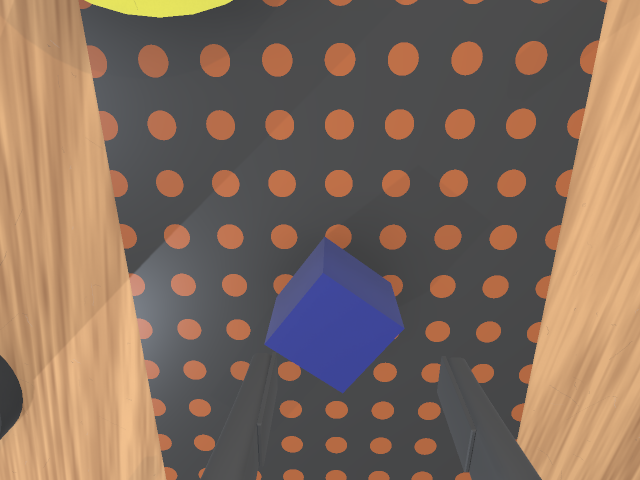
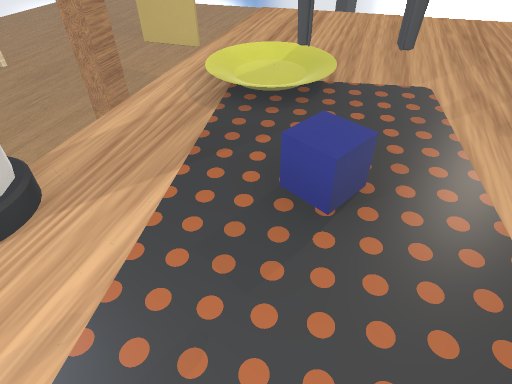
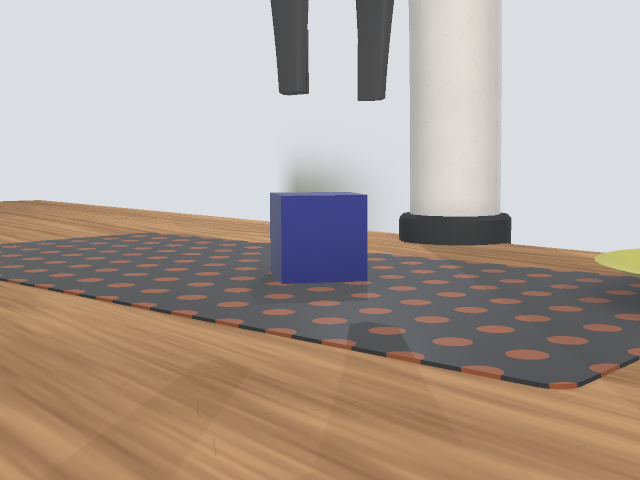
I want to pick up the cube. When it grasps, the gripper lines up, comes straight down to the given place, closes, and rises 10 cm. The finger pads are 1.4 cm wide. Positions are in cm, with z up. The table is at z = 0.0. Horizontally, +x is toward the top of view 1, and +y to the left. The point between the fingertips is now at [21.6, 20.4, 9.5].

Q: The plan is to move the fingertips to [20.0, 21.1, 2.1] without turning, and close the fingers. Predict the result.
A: A finger hits the cube on the way in.
